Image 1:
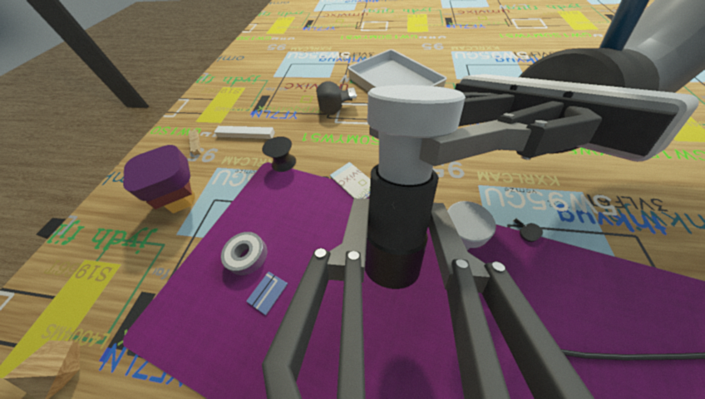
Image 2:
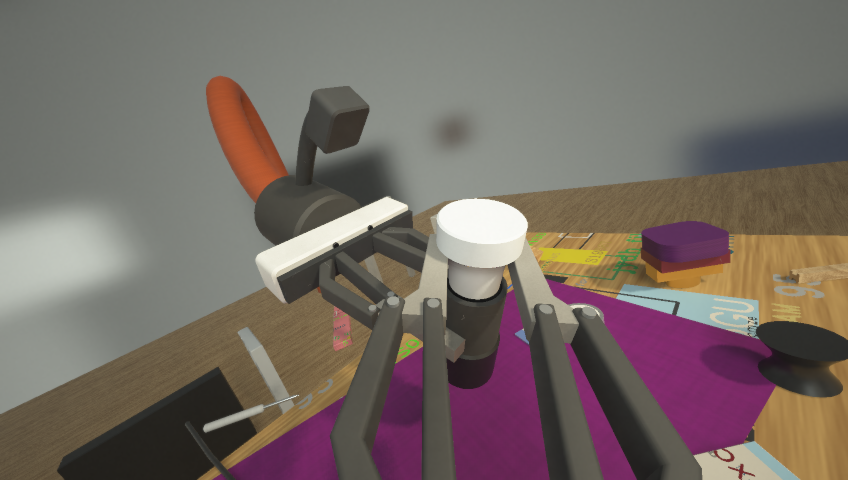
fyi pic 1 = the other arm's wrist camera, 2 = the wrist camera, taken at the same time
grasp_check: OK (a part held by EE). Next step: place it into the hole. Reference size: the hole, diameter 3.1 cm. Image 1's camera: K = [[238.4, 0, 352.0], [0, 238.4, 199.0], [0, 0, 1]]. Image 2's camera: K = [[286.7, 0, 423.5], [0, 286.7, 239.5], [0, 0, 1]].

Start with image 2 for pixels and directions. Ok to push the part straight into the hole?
Yes. It's lined up and straight, so guide it straight in.
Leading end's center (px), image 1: [404, 172]
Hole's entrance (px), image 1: [404, 173]
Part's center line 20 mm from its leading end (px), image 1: [409, 135]
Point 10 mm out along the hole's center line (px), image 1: [406, 155]
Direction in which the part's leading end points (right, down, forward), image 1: [0.00, 0.84, 0.54]
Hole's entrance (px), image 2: [473, 282]
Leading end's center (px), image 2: [473, 281]
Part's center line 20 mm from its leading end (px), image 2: [477, 251]
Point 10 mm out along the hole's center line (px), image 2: [475, 268]
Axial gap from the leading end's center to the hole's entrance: 1 mm
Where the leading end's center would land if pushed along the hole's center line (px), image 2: [473, 282]
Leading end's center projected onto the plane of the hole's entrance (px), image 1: [404, 173]
